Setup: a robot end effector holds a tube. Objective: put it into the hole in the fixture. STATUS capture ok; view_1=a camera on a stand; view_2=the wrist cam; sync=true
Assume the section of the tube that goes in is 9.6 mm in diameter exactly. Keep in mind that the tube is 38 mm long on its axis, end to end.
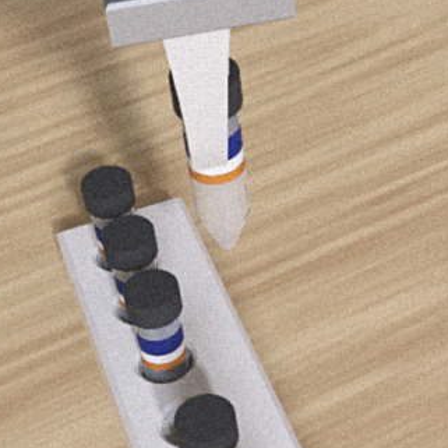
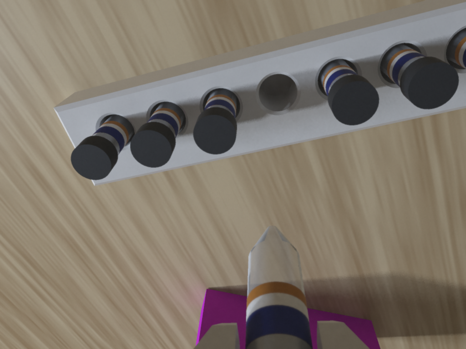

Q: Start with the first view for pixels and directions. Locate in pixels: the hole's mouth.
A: (190, 420)
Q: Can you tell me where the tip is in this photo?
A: (227, 245)
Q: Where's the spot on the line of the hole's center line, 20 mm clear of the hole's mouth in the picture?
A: (177, 355)
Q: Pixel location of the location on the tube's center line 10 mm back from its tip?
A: (222, 203)
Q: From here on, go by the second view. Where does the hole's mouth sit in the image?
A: (278, 94)
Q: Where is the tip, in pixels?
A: (272, 230)
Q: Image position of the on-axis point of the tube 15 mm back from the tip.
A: (275, 285)
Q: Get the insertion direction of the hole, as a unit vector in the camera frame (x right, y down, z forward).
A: [0.05, -0.50, 0.86]
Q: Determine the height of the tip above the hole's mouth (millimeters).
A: 50.3
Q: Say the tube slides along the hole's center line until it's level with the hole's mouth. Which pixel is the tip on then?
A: (266, 132)
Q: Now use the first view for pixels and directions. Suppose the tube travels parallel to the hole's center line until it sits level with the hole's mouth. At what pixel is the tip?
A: (254, 424)
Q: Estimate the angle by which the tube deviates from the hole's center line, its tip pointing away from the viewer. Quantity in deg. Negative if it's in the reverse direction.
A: 0
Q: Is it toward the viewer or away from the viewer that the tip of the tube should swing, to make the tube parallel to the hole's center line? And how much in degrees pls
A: 0°
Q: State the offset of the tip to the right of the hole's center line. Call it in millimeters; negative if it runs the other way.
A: 12.6
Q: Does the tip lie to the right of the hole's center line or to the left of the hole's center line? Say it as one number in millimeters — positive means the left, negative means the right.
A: -12.6
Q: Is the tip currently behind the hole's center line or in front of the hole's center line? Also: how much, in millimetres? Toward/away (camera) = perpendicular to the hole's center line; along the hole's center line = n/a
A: 4.0 mm in front
